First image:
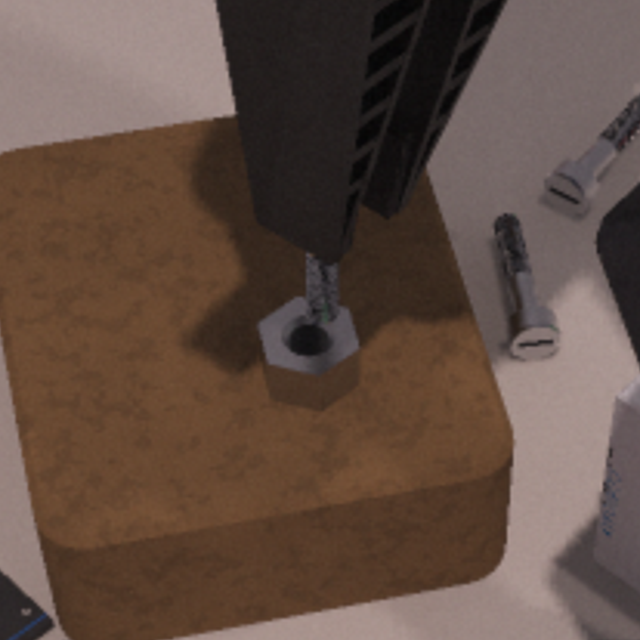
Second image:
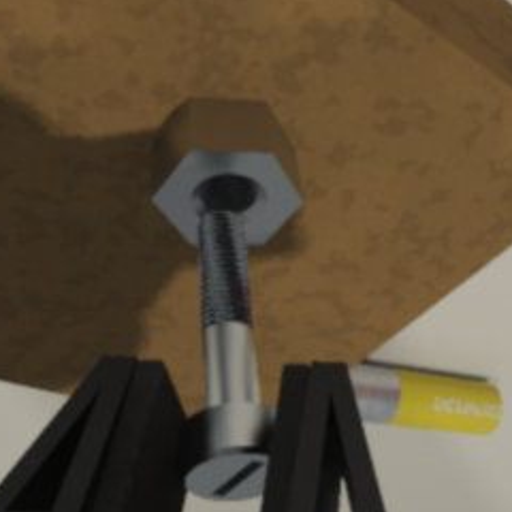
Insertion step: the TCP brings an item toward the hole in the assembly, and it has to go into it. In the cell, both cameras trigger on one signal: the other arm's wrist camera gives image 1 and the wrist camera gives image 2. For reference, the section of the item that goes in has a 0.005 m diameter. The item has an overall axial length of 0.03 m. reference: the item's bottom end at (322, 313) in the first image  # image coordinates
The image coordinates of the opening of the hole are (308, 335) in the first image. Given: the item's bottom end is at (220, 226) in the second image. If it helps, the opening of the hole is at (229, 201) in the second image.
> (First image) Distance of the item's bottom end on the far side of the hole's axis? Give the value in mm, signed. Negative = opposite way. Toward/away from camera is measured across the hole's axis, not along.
-0.7
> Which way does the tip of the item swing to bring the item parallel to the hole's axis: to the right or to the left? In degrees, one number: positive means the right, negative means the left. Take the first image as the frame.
1
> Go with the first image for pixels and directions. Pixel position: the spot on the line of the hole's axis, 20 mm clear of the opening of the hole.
(304, 244)
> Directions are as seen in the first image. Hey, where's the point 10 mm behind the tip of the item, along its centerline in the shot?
(322, 269)
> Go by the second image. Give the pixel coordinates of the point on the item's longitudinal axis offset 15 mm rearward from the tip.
(228, 339)
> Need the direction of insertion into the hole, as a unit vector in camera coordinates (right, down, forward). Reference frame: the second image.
[-0.17, -0.81, 0.56]
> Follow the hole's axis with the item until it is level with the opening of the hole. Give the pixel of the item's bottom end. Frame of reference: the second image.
(218, 187)
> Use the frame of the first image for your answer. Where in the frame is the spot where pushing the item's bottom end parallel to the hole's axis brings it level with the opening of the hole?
(323, 338)
